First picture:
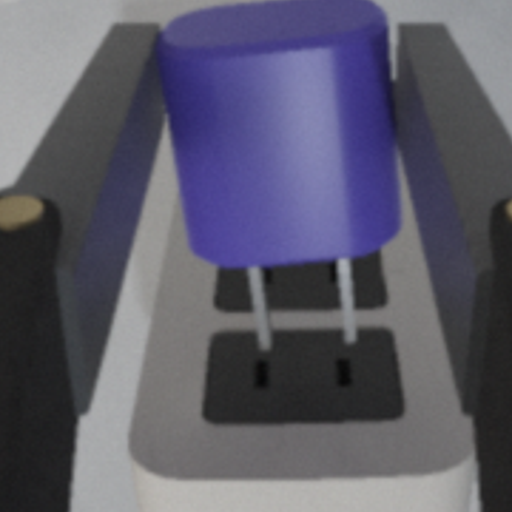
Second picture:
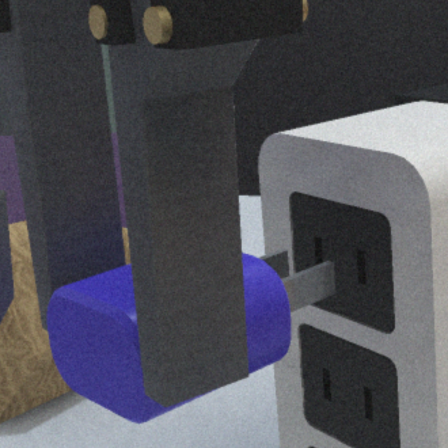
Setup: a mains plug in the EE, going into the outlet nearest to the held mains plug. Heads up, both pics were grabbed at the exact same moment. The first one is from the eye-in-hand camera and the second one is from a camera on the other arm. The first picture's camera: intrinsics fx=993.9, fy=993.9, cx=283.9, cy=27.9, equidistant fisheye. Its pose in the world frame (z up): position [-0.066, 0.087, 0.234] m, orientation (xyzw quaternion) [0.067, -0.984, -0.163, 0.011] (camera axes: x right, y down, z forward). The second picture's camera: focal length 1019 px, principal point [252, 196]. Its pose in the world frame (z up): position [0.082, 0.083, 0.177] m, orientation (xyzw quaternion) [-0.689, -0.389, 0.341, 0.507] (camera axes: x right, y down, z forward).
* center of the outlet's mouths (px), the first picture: [302, 373]
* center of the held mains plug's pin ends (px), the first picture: [308, 335]
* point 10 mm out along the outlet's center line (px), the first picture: [301, 321]
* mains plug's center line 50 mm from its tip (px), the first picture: [270, 22]
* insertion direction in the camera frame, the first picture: [0.02, 0.95, 0.32]
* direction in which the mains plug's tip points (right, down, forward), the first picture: [0.11, 0.94, 0.31]
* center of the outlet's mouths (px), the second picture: [339, 260]
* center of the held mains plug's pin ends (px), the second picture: [309, 270]
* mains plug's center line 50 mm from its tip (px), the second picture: [94, 355]
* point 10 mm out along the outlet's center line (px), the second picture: [300, 273]
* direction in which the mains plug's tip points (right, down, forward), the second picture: [0.74, -0.24, 0.63]
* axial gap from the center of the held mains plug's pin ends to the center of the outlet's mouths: 7 mm
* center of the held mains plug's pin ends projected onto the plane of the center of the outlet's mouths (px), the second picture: [336, 261]
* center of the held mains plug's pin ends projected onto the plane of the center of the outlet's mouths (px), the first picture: [308, 371]

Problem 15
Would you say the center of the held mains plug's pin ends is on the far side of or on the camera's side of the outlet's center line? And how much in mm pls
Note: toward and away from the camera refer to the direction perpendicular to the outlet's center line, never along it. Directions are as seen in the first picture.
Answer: 0 mm

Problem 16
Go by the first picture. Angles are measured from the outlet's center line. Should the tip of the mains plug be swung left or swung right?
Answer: It should be swung left.

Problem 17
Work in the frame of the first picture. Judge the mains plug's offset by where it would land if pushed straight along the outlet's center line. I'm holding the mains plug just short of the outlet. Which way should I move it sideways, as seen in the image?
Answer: Left.

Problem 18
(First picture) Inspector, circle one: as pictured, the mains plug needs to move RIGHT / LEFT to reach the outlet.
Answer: Left

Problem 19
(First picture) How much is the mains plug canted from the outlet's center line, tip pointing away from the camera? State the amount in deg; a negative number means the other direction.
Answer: -0.6

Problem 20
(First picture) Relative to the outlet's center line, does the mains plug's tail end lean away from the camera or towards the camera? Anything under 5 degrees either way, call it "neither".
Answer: neither

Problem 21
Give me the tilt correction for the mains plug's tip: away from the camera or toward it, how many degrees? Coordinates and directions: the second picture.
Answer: Toward the camera, 4.2°

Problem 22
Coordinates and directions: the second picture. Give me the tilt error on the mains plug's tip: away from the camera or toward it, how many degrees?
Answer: Away from the camera, 4.2°
